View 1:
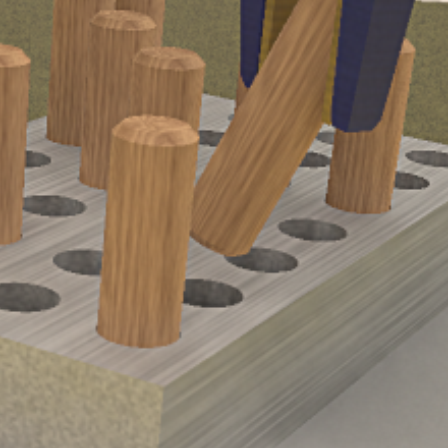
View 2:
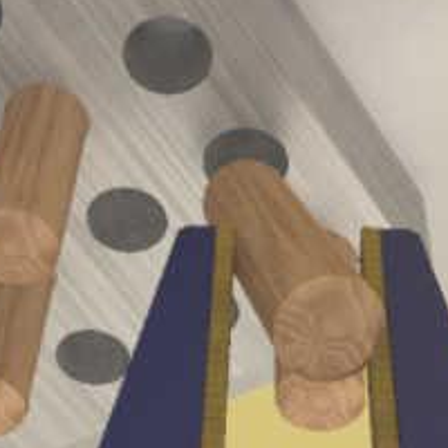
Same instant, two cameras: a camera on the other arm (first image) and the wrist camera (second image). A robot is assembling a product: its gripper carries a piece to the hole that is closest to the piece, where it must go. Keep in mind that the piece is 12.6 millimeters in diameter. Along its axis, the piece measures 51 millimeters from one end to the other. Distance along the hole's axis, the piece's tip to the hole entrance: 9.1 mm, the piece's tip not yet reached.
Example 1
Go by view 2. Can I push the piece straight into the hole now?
No. Tilt the piece's back end 12° left and 20° farther from the camera, pivoting on its tip. Then push it straight in.
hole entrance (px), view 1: (203, 293)
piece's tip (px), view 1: (210, 239)
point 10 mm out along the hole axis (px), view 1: (210, 234)
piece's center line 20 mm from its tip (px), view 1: (272, 130)
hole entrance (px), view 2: (245, 163)
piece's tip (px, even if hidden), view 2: (243, 199)
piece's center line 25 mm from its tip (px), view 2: (281, 255)
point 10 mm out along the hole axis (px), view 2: (243, 203)
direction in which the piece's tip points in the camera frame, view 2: [-0.09, -0.29, 0.95]
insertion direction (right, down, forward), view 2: [0.11, -0.59, 0.80]
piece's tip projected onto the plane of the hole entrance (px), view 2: (245, 163)
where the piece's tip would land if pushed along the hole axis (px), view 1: (204, 293)
